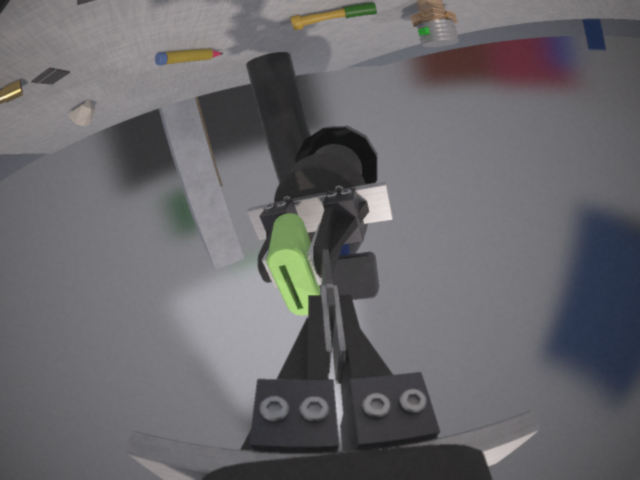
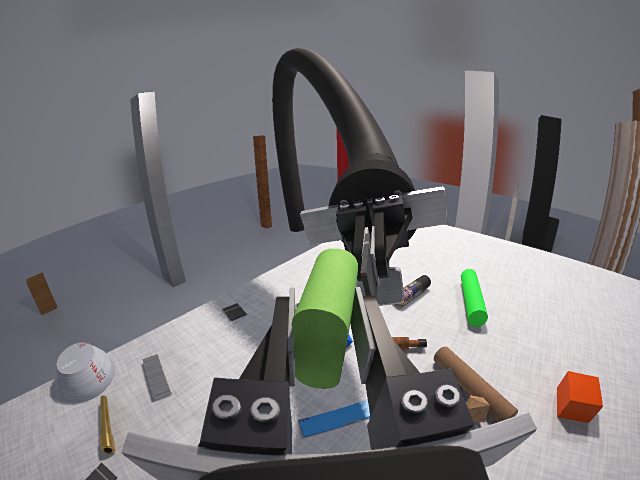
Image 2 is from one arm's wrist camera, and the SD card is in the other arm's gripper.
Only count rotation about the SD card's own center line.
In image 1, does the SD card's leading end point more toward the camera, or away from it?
away

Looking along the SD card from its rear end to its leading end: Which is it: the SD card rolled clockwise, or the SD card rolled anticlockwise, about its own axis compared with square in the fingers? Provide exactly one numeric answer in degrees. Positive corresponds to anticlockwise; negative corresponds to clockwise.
0

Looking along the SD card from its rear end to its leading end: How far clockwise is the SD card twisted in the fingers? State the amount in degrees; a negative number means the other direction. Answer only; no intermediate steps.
0
